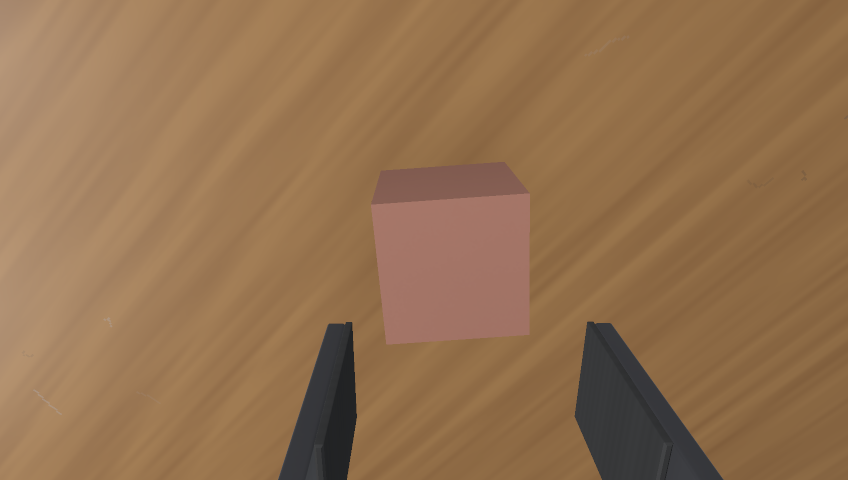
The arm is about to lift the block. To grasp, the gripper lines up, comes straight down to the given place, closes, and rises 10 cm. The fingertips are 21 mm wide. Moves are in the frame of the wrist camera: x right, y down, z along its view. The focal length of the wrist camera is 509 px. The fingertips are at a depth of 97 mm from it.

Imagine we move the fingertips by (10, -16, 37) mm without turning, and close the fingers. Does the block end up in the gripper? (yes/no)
no

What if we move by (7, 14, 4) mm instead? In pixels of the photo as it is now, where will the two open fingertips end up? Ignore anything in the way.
(391, 434) and (607, 433)

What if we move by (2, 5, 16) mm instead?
(374, 372) and (567, 372)

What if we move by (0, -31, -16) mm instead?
(340, 203) and (611, 204)
